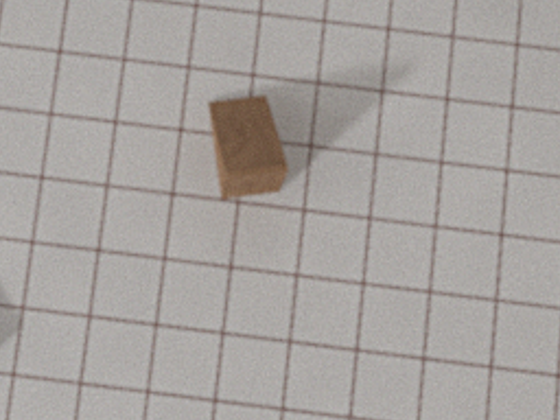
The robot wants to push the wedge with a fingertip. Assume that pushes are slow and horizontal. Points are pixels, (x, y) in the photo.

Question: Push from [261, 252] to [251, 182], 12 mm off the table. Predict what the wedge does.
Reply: It slides along with almost no turn.
